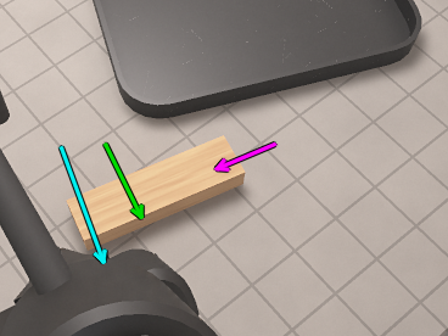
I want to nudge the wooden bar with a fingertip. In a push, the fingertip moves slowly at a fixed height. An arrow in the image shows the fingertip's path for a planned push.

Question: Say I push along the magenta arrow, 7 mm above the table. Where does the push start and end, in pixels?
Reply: From (274, 144) to (216, 168)

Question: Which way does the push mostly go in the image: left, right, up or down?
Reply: left

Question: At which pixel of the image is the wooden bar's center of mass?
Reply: (156, 191)

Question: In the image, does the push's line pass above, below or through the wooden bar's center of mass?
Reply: Through it

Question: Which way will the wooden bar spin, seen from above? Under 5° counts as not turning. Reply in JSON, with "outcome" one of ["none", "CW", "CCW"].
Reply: {"outcome": "none"}
